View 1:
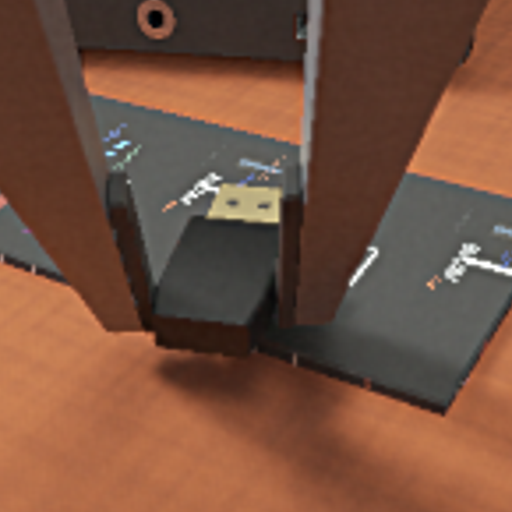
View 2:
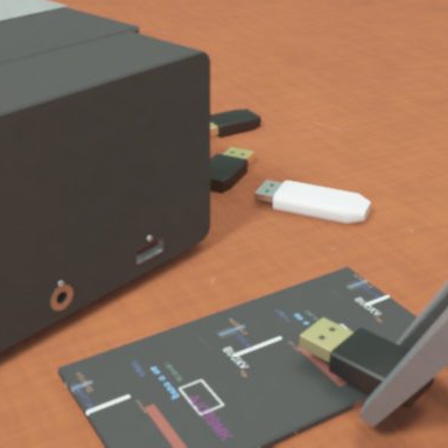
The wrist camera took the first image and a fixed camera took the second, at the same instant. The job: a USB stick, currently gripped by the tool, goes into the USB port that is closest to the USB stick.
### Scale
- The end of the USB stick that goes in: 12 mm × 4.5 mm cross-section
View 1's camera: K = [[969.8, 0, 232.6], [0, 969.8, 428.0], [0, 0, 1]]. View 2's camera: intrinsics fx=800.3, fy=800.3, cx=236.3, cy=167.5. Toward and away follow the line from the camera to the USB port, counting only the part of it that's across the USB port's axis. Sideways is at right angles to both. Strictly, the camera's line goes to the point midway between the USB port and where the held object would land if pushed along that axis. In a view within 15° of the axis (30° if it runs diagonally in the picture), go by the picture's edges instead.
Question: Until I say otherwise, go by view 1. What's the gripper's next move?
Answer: It's lined up and straight, so guide it straight in.
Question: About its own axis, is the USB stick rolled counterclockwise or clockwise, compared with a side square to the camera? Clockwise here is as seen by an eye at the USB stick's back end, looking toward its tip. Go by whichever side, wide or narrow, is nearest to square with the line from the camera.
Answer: counterclockwise
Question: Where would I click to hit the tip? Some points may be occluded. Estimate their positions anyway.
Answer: (256, 197)
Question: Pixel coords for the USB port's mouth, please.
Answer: (324, 28)
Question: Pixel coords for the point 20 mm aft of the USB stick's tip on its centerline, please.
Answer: (228, 266)
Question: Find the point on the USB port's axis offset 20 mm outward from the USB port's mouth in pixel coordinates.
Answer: (308, 68)
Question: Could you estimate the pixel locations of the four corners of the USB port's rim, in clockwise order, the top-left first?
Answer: (296, 15), (353, 18), (352, 41), (296, 37)
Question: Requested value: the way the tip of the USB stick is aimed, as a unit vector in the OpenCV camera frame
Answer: [0.23, -0.69, 0.68]
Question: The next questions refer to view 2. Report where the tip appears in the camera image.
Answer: (310, 331)
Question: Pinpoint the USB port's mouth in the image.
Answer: (150, 251)
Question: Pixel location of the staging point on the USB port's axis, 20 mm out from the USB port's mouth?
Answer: (191, 271)
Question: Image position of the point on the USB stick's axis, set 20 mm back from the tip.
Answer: (367, 360)
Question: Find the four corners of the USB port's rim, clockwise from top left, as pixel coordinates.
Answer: (136, 251), (162, 238), (162, 250), (137, 264)
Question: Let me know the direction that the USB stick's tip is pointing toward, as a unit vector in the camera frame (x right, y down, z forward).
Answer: [-0.76, -0.29, 0.59]
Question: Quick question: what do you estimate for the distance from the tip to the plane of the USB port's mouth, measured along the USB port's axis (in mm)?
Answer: 69.4
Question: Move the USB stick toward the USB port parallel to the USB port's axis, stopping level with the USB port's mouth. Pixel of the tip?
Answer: (150, 251)
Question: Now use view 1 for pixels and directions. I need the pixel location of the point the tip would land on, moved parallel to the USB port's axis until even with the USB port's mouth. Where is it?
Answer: (324, 28)
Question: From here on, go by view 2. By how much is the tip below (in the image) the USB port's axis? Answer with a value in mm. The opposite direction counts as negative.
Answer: 0.0
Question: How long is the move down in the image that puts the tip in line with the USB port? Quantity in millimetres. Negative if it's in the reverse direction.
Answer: 0.0
